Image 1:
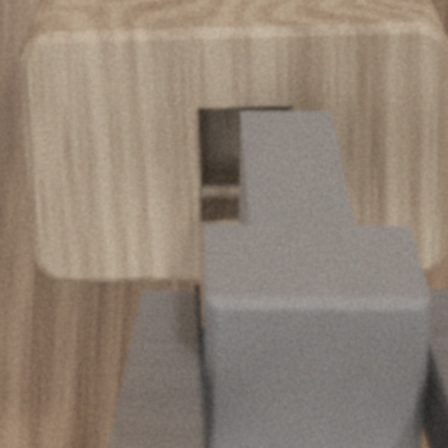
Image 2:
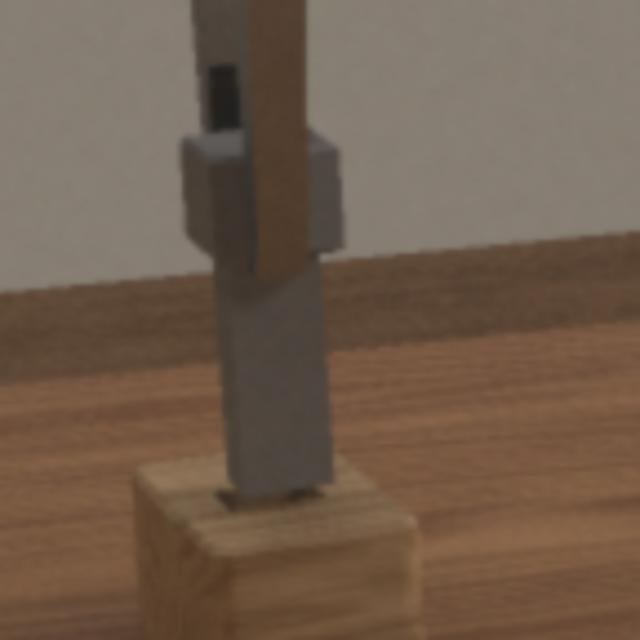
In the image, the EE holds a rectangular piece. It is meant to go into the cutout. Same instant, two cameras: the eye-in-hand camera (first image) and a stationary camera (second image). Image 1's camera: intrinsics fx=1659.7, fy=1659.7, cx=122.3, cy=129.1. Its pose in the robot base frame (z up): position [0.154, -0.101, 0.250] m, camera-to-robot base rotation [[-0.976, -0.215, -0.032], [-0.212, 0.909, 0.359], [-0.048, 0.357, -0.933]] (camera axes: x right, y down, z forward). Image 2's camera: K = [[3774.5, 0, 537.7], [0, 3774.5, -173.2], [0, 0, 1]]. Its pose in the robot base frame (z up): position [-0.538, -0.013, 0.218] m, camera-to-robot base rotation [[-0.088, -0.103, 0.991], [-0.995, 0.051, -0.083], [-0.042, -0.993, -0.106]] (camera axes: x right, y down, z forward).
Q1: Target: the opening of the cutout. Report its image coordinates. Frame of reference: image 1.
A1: (245, 165)

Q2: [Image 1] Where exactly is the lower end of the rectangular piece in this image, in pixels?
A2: (284, 166)

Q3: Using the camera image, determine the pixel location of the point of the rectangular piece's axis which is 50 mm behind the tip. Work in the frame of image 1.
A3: (307, 342)

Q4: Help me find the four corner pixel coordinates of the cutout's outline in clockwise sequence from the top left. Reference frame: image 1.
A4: (197, 110), (290, 107), (291, 219), (201, 221)

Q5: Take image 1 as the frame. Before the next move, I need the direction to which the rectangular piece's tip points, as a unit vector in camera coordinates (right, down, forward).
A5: [0.04, -0.38, 0.93]

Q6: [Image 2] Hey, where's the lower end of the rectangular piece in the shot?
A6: (281, 480)

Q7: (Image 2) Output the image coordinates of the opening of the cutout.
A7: (267, 494)

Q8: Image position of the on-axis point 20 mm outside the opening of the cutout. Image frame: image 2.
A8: (262, 385)

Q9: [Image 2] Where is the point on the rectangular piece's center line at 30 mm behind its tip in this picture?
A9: (270, 317)

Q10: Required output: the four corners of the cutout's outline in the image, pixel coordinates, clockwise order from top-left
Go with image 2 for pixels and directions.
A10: (211, 491), (303, 478), (324, 496), (230, 510)

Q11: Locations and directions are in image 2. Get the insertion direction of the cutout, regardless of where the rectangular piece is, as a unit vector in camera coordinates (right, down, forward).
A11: [0.04, 0.99, 0.11]

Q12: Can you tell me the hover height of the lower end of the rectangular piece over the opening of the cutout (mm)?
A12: 3.7 mm

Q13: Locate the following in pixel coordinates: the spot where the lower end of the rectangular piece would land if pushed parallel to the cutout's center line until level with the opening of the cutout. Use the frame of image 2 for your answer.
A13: (282, 500)

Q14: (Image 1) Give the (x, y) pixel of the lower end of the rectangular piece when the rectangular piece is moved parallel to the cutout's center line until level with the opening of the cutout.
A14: (283, 156)

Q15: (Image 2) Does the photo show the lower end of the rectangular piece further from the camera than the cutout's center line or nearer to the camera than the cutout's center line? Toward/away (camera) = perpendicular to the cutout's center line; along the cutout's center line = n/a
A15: nearer

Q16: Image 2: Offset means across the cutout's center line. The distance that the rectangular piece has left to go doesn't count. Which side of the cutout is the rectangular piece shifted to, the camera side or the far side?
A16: The camera side, 4.9 mm.

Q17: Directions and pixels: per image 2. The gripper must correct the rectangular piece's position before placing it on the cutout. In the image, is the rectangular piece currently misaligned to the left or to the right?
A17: To the right

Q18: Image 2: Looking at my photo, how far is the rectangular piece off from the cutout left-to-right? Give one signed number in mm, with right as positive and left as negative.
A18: +2.6 mm

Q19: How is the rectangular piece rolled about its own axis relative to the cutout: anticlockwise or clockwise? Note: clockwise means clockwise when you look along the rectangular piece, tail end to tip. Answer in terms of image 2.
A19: clockwise

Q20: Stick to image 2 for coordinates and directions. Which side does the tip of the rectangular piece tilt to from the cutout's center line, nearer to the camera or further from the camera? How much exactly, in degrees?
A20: further, 0.8 deg

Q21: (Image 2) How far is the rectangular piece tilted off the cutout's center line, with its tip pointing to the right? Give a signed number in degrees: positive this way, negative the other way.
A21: 1.0

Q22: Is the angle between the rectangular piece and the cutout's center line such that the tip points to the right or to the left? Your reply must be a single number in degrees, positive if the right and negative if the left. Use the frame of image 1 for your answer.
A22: -0.5

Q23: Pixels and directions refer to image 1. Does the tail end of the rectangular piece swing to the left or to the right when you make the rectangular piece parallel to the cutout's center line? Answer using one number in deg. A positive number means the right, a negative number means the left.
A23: -0.5
